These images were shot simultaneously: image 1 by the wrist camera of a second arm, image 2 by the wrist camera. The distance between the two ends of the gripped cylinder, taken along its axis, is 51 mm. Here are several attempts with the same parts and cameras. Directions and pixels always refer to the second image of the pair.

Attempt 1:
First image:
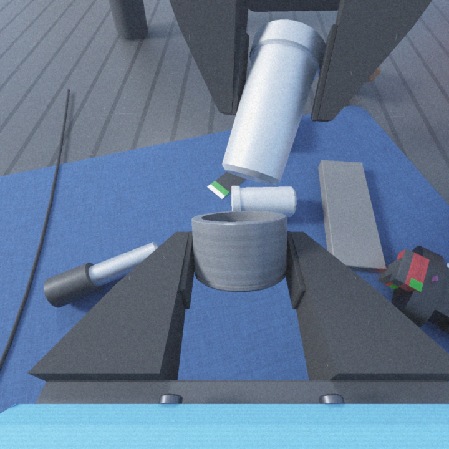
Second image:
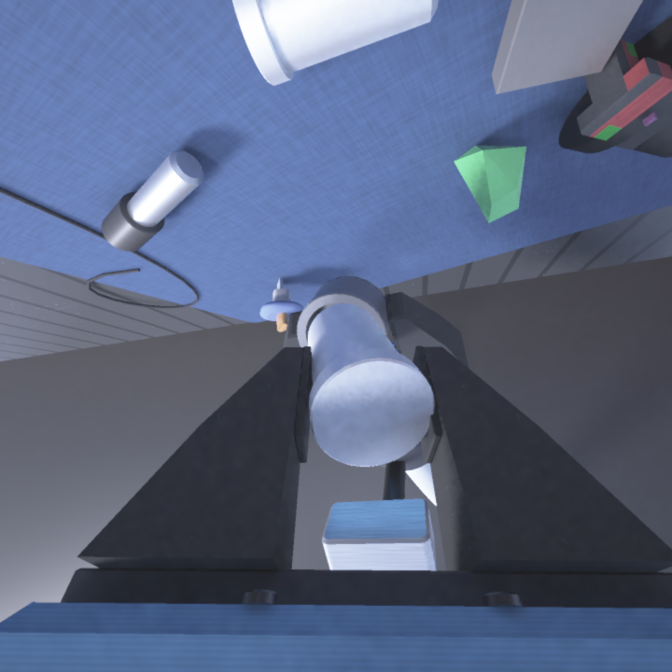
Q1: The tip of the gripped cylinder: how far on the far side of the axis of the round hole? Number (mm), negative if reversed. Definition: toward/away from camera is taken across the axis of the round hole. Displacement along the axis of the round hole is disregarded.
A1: -9
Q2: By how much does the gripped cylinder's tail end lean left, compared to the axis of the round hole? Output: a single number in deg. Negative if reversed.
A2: -15
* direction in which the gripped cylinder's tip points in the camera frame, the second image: [-0.13, -0.36, 0.92]
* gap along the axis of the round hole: 15 mm

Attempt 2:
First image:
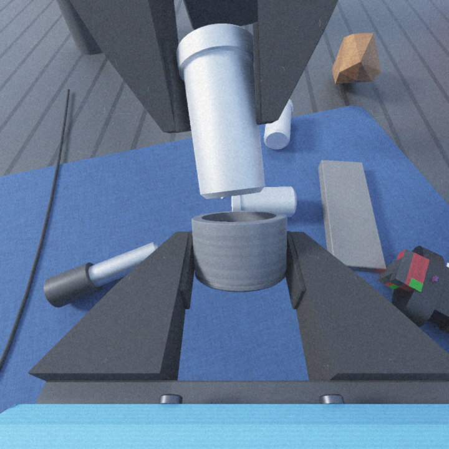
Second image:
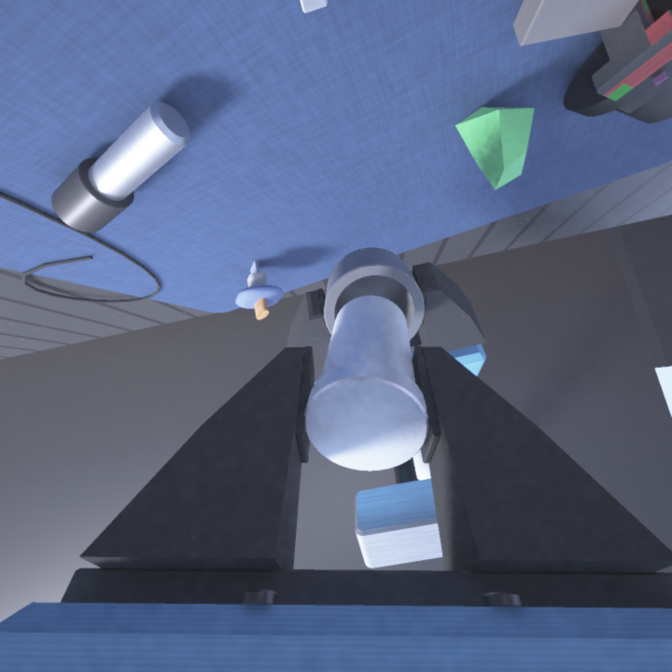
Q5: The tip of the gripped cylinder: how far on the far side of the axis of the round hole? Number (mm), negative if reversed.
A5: 1
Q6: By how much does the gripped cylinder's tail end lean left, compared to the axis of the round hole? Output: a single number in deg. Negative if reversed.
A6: 5
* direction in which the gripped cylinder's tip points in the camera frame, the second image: [0.10, -0.49, 0.87]
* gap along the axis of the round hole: 8 mm

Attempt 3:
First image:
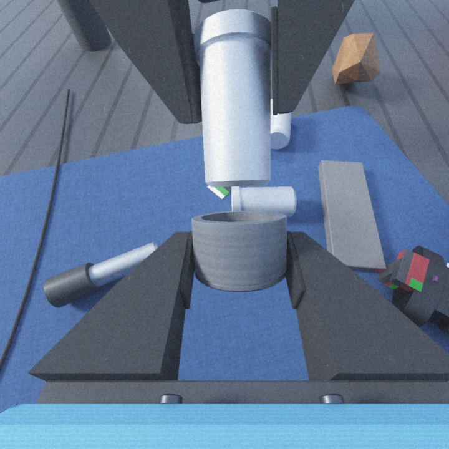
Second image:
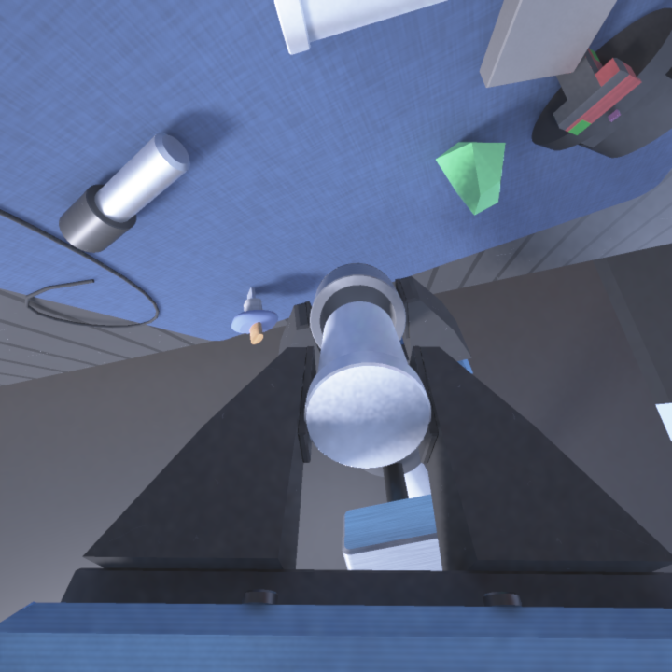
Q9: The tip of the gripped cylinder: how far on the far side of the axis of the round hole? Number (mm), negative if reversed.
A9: 0
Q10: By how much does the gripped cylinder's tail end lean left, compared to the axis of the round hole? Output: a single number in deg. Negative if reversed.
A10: 0
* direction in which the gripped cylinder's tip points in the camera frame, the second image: [0.01, -0.39, 0.92]
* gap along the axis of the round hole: 12 mm

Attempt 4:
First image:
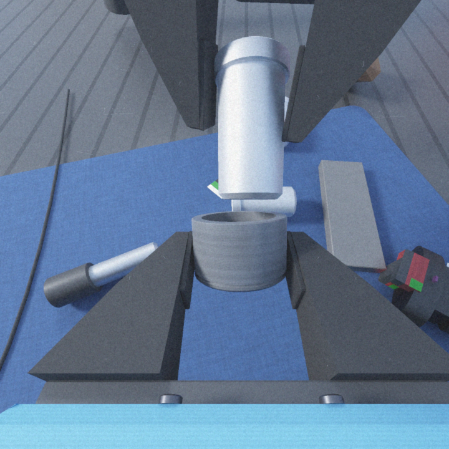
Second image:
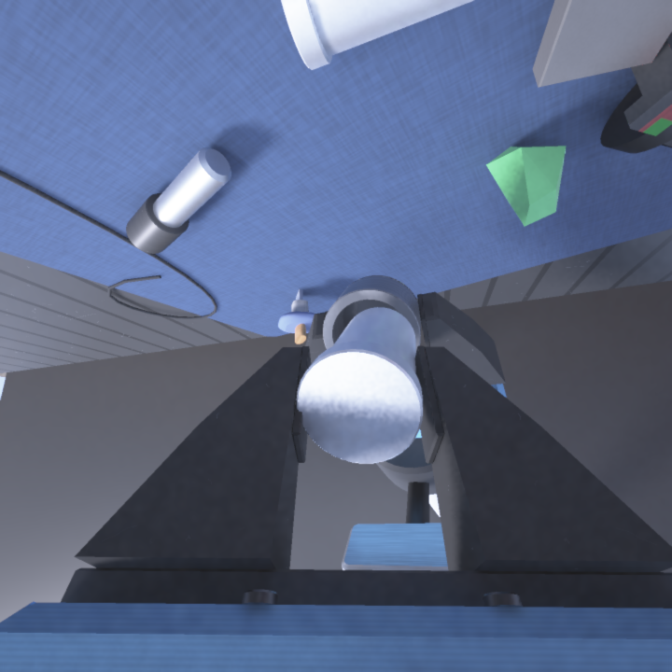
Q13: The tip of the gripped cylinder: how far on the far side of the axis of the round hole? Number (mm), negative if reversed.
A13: -3
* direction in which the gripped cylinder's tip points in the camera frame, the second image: [0.21, -0.30, 0.93]
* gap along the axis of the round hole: 6 mm

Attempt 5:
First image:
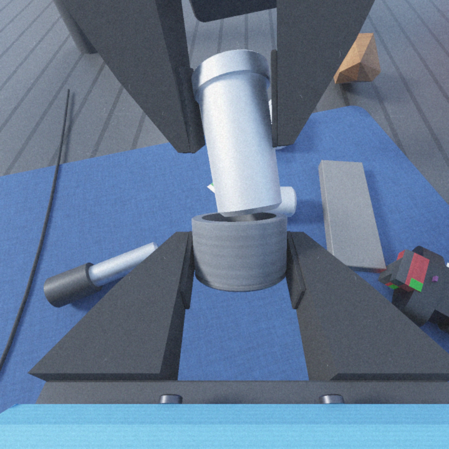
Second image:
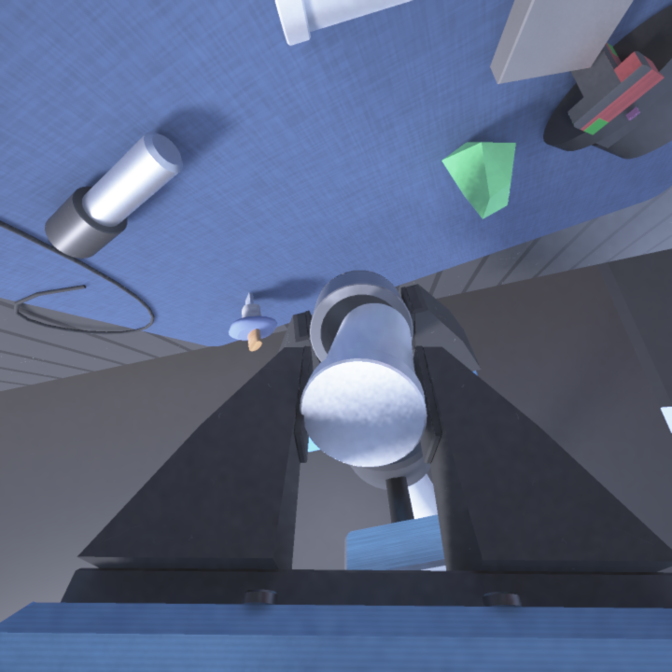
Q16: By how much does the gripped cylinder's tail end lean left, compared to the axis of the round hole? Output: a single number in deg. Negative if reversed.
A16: 8
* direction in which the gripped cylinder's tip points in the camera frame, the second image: [0.15, -0.37, 0.92]
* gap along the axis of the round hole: 2 mm
